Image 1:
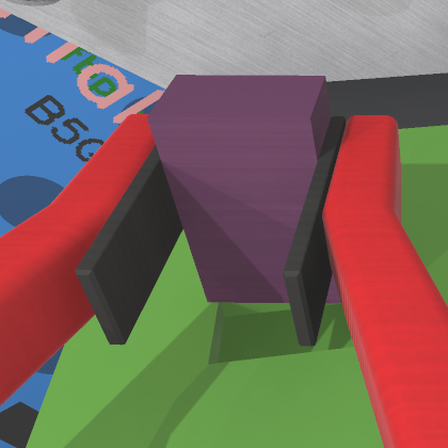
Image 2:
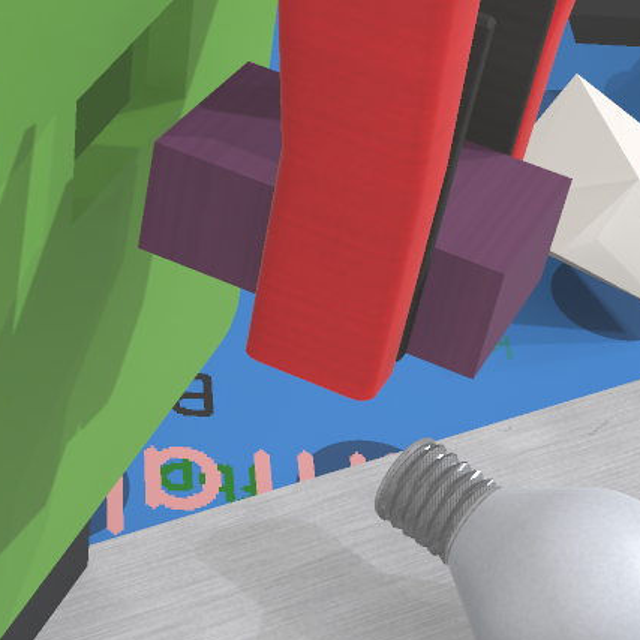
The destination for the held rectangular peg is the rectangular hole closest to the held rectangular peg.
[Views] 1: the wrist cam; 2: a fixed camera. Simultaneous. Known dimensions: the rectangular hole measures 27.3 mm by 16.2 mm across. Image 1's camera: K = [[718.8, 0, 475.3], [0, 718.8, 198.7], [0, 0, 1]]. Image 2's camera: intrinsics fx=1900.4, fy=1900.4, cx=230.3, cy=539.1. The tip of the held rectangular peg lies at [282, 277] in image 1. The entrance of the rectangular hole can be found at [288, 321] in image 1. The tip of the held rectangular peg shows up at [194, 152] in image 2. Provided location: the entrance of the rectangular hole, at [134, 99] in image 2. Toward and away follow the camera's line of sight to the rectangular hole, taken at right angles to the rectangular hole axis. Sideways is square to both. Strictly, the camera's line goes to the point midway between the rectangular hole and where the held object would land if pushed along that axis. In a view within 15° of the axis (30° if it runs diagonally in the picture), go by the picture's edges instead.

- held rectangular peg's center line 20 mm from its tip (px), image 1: [262, 192]
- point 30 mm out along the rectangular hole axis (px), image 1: [259, 196]
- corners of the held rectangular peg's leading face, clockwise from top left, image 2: [154, 141], [248, 61], [229, 161], [137, 247]
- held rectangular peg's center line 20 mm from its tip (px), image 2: [360, 215]
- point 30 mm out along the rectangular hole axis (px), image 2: [386, 193]
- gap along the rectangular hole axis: 7.6 mm
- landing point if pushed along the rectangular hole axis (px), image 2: [133, 129]
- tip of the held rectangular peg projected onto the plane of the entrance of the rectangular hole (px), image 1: [288, 306]
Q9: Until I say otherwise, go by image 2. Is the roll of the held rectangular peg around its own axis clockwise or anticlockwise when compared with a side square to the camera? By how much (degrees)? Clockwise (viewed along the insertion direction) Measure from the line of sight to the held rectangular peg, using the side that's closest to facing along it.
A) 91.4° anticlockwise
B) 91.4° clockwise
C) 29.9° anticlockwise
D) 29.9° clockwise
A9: C
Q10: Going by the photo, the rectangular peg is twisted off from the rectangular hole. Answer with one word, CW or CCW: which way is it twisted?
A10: CW
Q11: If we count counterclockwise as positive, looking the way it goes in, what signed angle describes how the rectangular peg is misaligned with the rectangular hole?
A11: -9.4°
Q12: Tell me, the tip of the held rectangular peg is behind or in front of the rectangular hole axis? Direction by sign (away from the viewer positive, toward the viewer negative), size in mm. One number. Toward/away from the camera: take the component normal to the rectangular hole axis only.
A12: 2.7
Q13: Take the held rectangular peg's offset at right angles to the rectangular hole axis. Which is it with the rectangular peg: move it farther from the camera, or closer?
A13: Move it closer to the camera, 2.7 mm.
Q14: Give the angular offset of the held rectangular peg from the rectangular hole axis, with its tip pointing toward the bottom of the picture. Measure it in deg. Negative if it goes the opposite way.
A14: 0.0
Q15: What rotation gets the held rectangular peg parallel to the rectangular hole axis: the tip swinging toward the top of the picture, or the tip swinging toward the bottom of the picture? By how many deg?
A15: 0.0°
